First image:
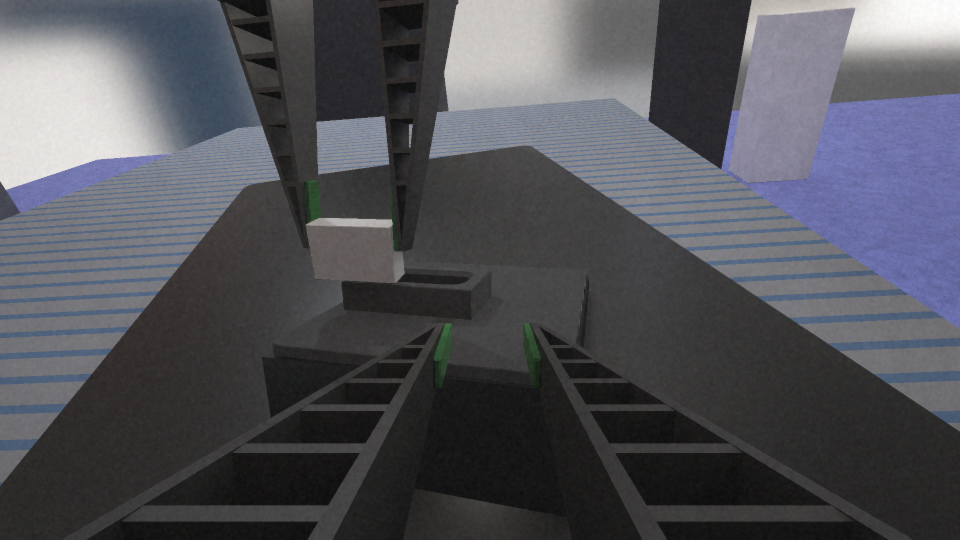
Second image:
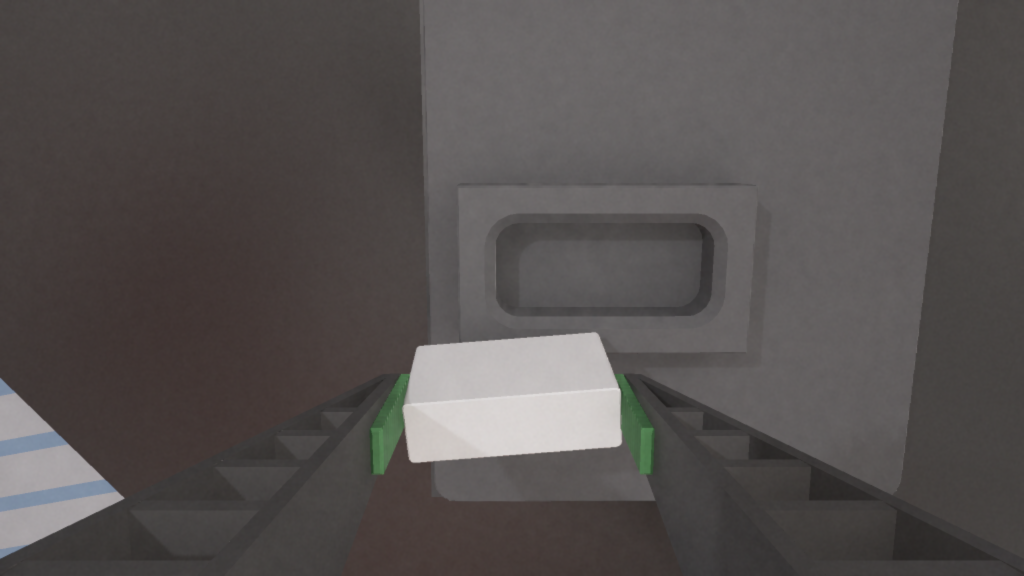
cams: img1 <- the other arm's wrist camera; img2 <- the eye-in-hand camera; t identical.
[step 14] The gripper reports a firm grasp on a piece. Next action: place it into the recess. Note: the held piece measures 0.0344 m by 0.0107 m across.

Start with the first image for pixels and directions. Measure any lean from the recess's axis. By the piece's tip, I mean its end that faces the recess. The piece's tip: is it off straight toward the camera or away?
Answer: Away, by 8°.
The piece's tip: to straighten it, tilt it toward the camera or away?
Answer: Toward, by 8°.
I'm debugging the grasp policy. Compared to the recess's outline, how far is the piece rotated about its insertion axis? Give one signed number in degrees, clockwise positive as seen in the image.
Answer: -4°
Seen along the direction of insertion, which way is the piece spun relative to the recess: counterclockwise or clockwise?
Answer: It's spun counterclockwise.
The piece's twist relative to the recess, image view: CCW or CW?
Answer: CCW
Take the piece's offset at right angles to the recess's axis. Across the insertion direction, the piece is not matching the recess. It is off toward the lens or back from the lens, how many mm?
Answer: Toward the lens, 6.8 mm.
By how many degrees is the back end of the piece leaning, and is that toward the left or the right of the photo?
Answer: 2°, toward the left.
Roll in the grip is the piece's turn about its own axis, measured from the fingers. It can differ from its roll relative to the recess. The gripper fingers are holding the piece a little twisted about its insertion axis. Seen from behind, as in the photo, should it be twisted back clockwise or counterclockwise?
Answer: Clockwise
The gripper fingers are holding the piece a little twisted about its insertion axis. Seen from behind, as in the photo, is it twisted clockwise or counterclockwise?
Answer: Counterclockwise
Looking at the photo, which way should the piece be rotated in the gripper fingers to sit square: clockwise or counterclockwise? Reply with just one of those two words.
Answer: clockwise
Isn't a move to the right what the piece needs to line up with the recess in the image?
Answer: Yes
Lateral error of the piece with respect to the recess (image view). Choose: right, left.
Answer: Left
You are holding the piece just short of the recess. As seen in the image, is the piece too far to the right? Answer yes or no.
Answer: No
